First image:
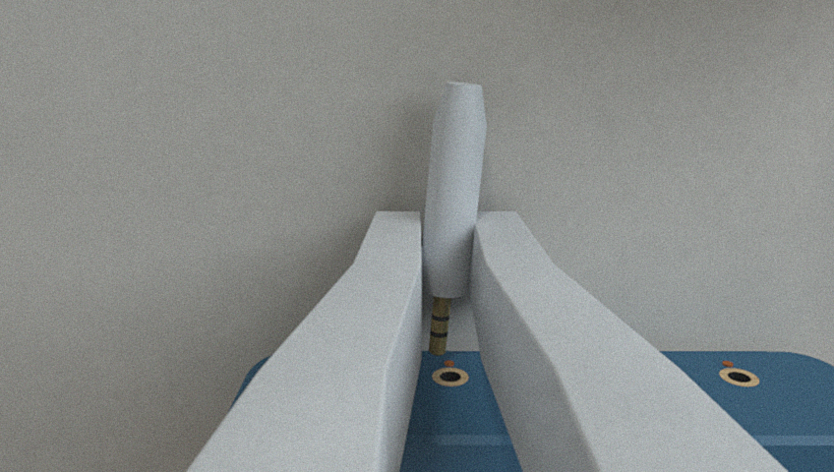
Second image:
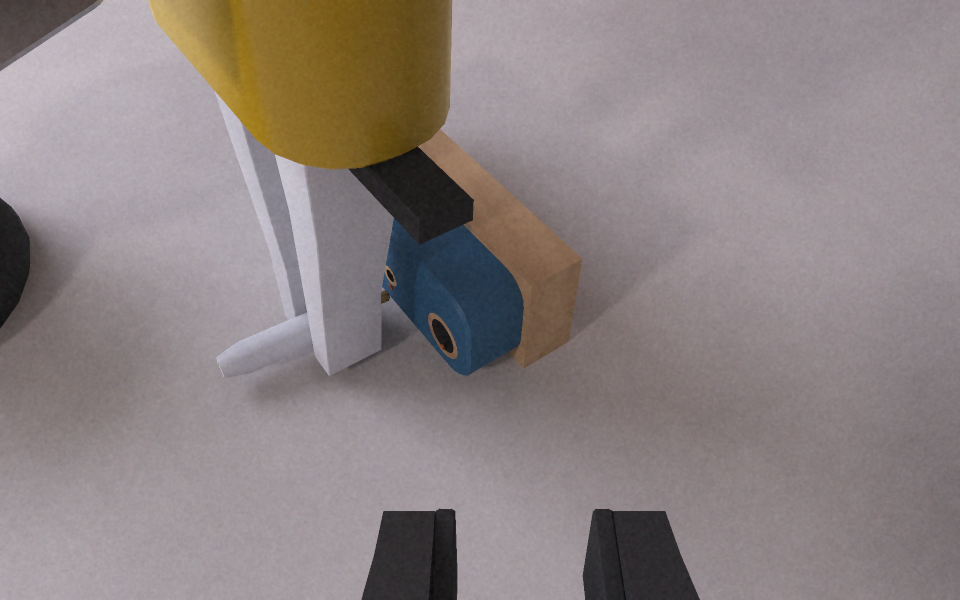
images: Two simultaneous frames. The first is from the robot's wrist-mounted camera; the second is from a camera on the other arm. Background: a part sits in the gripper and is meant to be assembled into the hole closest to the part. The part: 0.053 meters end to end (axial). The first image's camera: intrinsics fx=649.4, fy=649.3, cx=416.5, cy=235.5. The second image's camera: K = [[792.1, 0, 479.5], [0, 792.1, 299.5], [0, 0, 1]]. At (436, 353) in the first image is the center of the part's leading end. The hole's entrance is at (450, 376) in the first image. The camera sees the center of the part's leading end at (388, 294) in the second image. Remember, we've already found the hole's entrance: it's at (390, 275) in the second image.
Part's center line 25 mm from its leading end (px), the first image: (448, 234)
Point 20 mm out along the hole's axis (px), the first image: (452, 281)
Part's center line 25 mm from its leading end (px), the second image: (311, 328)
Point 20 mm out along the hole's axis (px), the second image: (332, 304)
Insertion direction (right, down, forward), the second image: [0.81, -0.44, 0.39]
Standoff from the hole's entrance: 2.7 mm
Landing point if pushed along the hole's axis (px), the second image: (395, 290)
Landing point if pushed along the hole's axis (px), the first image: (436, 365)
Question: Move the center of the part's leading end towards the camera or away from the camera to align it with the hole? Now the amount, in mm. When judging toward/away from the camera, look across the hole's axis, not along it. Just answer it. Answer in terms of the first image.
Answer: 4.5 mm towards
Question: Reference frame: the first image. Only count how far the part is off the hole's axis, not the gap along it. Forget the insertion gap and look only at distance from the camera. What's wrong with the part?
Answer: Too far from the camera.
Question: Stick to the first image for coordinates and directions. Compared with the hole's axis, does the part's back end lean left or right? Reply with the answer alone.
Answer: Right
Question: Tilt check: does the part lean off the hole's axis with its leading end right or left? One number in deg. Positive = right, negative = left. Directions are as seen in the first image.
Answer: -5
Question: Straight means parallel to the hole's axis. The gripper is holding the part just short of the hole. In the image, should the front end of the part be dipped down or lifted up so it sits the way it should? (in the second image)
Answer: up
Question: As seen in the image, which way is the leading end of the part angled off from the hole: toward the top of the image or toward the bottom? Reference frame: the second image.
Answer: bottom
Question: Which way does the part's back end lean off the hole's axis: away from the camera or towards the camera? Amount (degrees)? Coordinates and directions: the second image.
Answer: 3° away
